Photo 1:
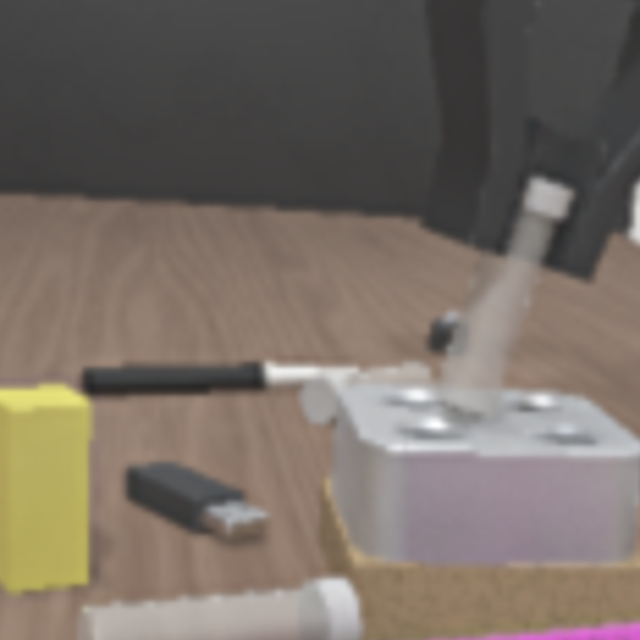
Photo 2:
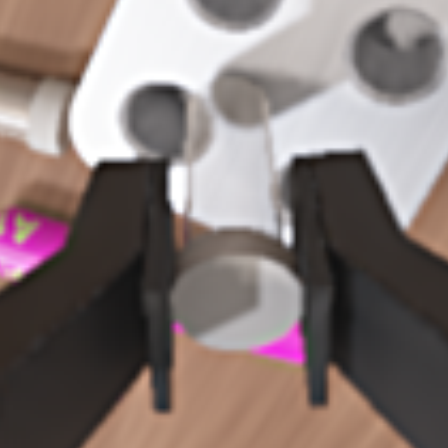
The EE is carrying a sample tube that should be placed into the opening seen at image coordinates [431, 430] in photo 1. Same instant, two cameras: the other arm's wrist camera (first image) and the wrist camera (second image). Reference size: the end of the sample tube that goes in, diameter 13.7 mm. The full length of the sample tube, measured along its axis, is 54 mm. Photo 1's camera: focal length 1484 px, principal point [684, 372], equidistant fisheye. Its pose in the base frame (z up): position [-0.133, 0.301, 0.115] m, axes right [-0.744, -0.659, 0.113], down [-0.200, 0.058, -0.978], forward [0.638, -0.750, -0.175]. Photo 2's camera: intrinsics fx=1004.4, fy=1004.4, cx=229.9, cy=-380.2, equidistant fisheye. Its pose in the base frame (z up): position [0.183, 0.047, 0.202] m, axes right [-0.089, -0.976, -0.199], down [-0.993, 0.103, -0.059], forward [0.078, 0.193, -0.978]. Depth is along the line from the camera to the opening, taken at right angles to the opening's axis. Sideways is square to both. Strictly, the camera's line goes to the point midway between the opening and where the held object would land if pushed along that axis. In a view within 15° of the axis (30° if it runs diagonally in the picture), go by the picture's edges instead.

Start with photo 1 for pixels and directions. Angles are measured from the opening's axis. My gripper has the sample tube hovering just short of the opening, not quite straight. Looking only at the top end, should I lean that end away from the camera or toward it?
Toward the camera.

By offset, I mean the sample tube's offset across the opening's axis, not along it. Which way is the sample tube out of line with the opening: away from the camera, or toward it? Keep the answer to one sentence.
It is out of line away from the camera.

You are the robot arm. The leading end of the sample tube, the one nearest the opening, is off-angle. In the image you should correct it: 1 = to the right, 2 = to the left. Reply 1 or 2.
1

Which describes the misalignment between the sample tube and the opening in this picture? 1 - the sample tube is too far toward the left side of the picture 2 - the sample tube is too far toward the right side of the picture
2

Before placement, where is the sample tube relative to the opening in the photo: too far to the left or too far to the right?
It's too far to the right.
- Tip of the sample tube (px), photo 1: [462, 410]
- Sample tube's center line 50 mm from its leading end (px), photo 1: [532, 195]
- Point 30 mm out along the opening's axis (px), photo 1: [442, 292]
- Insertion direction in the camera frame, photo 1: [-0.11, 0.98, 0.18]
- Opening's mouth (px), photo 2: [165, 124]
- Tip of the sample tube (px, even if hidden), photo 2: [228, 108]
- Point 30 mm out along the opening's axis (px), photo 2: [113, 202]
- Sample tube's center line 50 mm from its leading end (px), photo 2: [235, 287]
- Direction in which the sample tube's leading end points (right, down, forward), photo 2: [-0.02, -0.02, 1.00]
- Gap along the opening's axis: 2.5 mm
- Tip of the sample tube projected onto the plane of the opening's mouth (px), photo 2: [231, 102]
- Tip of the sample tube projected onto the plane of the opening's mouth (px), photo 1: [461, 421]
